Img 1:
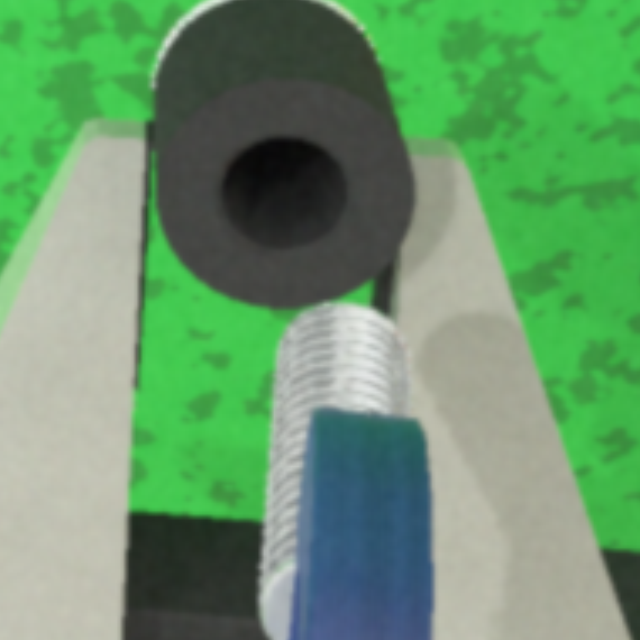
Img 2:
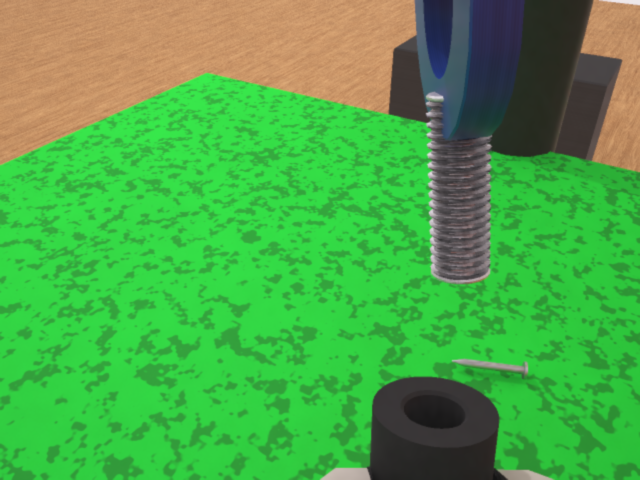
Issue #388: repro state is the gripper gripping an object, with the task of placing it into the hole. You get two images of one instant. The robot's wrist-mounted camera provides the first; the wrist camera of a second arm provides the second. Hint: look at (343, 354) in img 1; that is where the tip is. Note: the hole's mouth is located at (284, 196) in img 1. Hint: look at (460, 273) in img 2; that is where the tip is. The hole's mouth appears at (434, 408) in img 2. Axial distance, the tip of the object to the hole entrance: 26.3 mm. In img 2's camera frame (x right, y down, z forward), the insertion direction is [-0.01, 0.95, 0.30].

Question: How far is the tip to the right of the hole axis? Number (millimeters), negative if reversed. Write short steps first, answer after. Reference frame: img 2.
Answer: Tip at (460, 273), hole at (434, 408)
Gap along the axis ≈ 26.3 mm
Pushed straight in, it lands at (448, 409)
Its miss has a component of 14.0 px right
Scale that way ≈ 5.66 px/mm
Offset = 14.0 / 5.66 = 2.5 mm
=> 2.5
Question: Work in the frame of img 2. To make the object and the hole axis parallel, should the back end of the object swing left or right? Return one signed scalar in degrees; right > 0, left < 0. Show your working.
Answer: Tip at (460, 273)
30 mm back along its center line: (458, 91)
If it were straight, that would be at (476, 89)
The difference has a component of 17.7 px left
At about 6.79 px/mm, that's 17.7 / 6.79 = 2.6 mm
Its back end leans asin(2.6 / 30) = 5° that way, so its tip points right
=> 5
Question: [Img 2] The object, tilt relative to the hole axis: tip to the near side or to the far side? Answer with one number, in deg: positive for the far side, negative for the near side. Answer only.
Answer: 4
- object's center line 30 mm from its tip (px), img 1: (339, 620)
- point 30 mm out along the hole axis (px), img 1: (314, 375)
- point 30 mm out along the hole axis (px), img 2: (446, 252)
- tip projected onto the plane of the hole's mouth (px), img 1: (312, 200)
